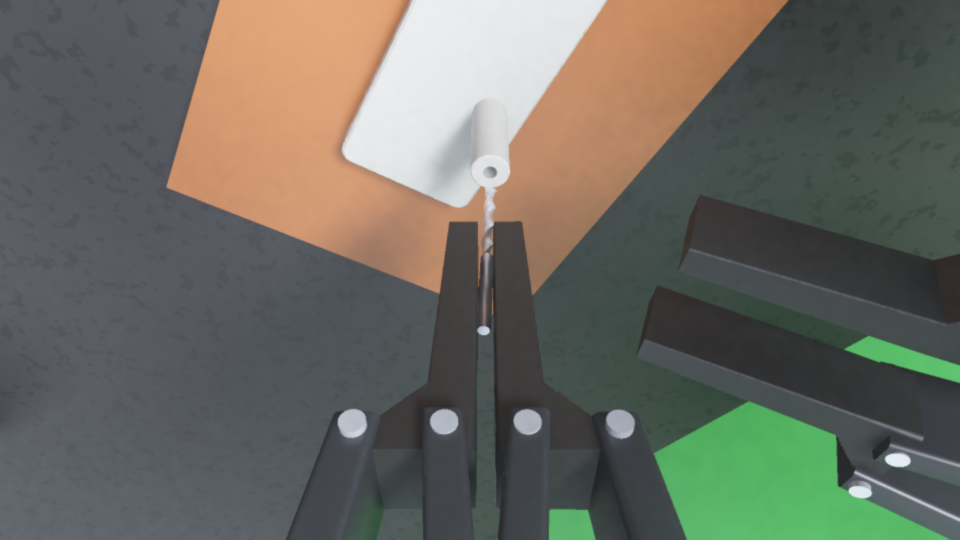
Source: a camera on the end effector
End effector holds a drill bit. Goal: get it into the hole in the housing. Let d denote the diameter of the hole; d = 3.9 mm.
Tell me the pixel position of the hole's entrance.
[490, 172]
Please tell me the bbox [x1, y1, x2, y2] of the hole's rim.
[482, 166, 497, 178]
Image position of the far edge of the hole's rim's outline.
[490, 178]
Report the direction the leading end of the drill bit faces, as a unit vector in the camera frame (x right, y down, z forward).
[0.04, -0.63, 0.77]
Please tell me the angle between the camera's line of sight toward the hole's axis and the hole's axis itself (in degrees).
35
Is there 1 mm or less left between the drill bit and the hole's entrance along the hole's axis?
Yes
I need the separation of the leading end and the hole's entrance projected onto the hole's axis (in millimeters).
0.2
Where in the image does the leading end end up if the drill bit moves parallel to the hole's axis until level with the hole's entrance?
[490, 188]
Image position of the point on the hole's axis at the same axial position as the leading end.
[490, 173]
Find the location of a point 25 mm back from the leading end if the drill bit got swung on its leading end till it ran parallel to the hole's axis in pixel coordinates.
[491, 249]
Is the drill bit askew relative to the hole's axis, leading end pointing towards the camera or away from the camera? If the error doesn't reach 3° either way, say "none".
Away
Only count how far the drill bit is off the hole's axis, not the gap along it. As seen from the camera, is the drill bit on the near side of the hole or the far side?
far
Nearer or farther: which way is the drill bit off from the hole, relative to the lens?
Farther
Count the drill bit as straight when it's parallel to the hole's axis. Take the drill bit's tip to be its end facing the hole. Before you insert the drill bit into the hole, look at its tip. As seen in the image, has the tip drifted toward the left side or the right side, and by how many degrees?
The right side, 2 degrees
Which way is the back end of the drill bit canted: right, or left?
It's canted left.
